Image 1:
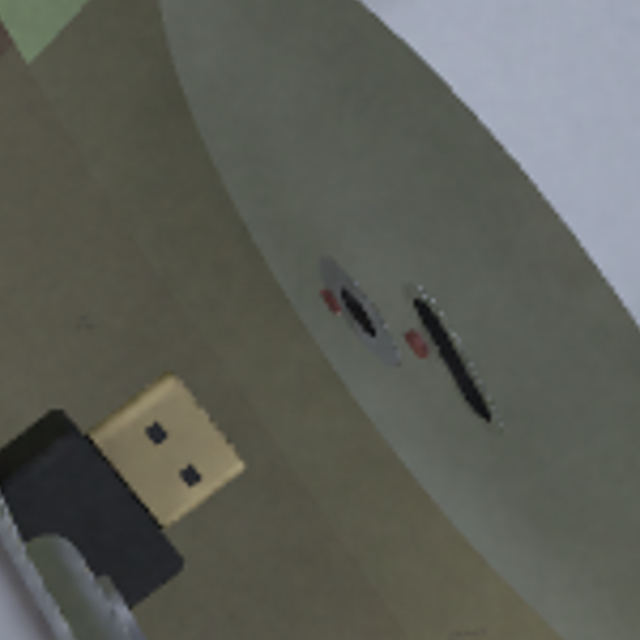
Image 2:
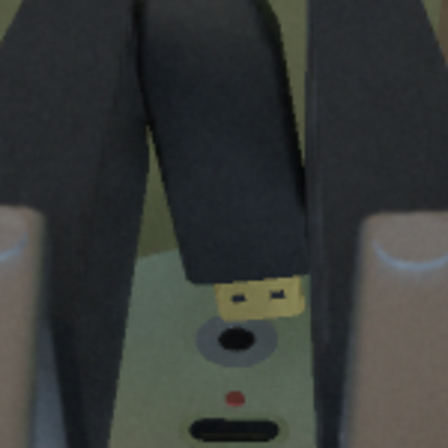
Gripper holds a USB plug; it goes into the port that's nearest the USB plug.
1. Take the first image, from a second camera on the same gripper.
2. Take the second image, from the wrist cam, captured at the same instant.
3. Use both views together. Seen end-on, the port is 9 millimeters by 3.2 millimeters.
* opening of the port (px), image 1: [452, 359]
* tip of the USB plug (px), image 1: [208, 417]
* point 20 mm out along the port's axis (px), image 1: [166, 517]
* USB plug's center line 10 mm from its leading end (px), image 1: [85, 511]
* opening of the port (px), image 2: [234, 430]
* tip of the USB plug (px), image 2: [263, 311]
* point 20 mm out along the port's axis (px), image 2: [230, 292]
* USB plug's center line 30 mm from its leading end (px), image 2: [211, 61]
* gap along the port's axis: 14 mm
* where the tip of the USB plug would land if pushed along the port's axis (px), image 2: [263, 406]
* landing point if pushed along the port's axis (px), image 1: [405, 308]
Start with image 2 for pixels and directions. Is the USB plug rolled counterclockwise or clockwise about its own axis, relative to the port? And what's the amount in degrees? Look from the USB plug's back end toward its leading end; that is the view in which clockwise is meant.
0.0°
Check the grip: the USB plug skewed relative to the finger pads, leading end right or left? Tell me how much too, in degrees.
right, 8.2°
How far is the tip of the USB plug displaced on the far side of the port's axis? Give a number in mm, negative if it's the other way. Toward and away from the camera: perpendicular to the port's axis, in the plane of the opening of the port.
3
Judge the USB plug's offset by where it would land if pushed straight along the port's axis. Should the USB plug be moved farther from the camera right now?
No
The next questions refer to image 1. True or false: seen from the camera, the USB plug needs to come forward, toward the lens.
True
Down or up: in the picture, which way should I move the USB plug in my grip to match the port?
down
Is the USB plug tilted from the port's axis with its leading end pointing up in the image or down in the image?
up
